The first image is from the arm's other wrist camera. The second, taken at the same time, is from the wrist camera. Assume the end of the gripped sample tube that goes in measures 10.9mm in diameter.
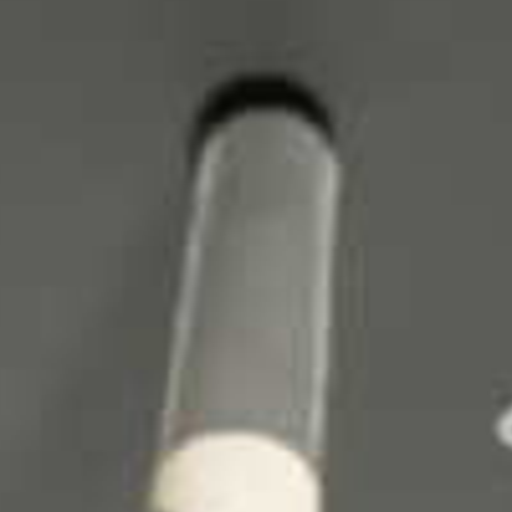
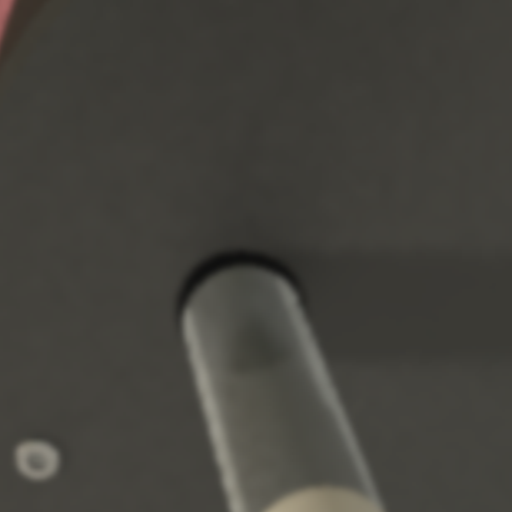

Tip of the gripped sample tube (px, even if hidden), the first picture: [268, 168]
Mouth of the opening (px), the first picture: [261, 147]
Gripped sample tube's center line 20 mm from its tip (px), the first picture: [255, 308]
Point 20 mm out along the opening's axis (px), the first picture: [261, 257]
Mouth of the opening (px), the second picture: [242, 313]
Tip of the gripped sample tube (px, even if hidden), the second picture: [242, 320]
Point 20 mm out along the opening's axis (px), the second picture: [245, 410]
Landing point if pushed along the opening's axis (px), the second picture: [242, 306]
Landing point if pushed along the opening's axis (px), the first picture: [268, 151]
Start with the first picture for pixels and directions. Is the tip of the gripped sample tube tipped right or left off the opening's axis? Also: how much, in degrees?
Right, 3°
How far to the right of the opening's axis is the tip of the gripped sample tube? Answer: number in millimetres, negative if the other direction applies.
1
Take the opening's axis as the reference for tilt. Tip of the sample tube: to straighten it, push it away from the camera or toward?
Away
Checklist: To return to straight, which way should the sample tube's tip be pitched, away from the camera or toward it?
The tip should be pitched 6° away from the camera.
